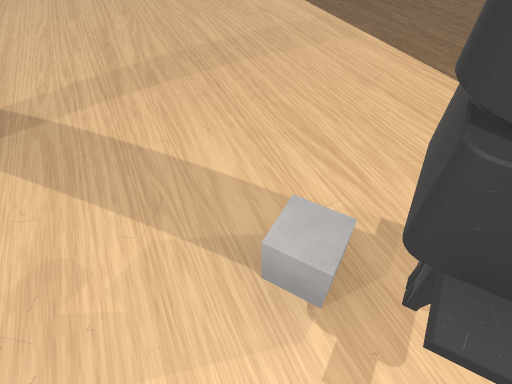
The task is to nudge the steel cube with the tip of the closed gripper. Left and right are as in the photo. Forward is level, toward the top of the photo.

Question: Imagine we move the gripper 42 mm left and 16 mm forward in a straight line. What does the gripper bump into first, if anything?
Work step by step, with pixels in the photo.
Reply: Path of the gripper's tip: (412, 293) to (328, 266)
Height above the table: 25 mm to 25 mm
After 36 mm, a finger hits the steel cube at (343, 250).
Answer: The steel cube
